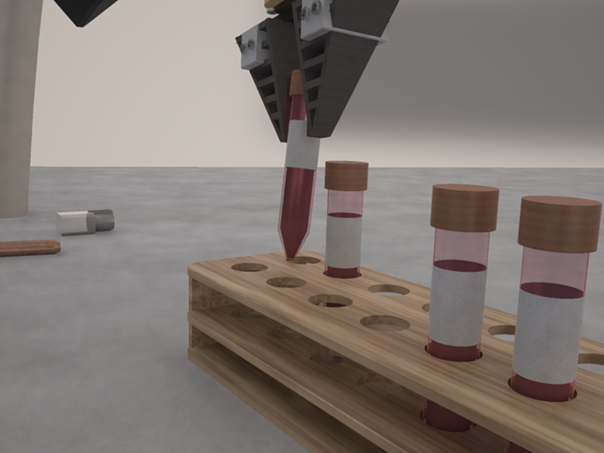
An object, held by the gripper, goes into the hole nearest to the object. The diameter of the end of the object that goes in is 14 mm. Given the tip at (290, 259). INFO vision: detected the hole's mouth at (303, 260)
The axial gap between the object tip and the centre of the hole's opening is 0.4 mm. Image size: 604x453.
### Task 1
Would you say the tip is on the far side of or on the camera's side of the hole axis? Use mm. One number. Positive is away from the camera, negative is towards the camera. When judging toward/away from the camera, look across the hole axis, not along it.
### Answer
-1.5
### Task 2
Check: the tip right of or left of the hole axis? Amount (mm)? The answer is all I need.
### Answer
left, 5.6 mm
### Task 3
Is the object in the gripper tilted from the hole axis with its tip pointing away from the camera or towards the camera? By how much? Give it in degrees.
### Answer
towards, 7°
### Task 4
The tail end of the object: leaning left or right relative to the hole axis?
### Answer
right
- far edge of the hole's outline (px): (303, 256)
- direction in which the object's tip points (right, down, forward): [-0.11, 0.99, 0.05]
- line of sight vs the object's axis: 84°
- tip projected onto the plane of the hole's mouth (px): (290, 260)
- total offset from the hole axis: 5.8 mm
